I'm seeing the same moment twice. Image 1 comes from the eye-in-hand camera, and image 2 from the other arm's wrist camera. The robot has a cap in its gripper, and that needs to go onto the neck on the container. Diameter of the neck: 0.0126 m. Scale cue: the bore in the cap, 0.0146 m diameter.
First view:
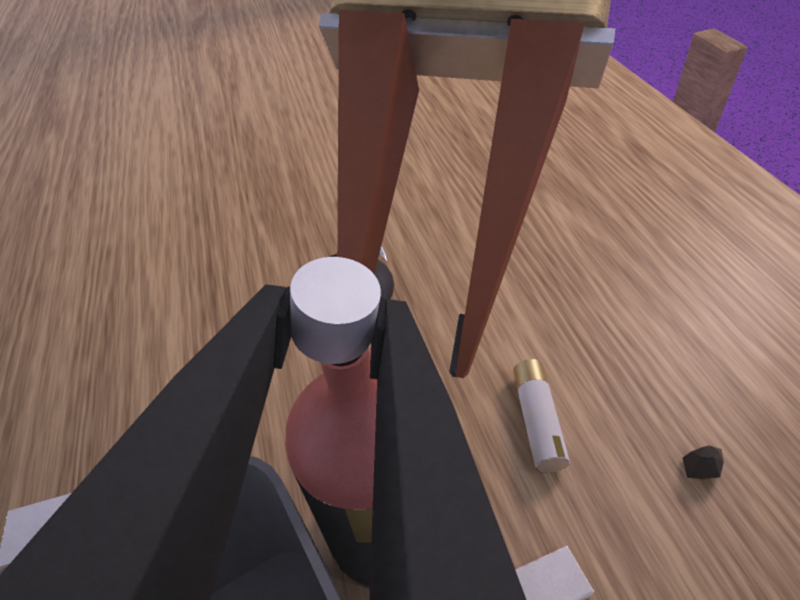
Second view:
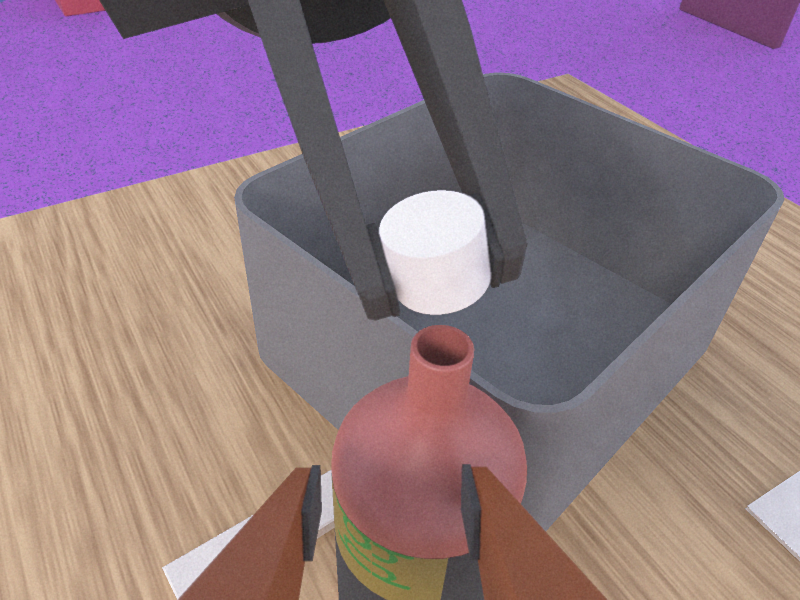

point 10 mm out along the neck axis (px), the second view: (447, 310)
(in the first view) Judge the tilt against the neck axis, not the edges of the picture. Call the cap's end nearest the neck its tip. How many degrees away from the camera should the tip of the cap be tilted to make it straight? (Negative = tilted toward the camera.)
-4.7°
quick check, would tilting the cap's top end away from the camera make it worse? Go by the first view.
no
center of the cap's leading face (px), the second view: (441, 280)
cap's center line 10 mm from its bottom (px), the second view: (434, 240)
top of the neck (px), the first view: (343, 349)
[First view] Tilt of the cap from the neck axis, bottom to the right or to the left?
left
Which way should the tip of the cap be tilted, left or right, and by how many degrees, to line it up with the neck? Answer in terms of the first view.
Right, 11.7 degrees
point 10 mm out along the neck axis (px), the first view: (337, 323)
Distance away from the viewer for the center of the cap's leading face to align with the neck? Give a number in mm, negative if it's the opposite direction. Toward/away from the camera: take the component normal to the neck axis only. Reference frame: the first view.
+4.6
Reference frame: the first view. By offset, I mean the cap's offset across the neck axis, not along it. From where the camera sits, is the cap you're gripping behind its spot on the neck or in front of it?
In front
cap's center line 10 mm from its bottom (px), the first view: (334, 301)
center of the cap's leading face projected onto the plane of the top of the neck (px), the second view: (436, 329)
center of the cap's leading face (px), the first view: (332, 330)
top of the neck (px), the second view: (442, 346)
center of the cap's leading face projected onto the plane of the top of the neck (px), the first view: (341, 365)
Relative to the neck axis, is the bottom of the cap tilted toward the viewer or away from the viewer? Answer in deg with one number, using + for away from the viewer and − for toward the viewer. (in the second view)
+3.3
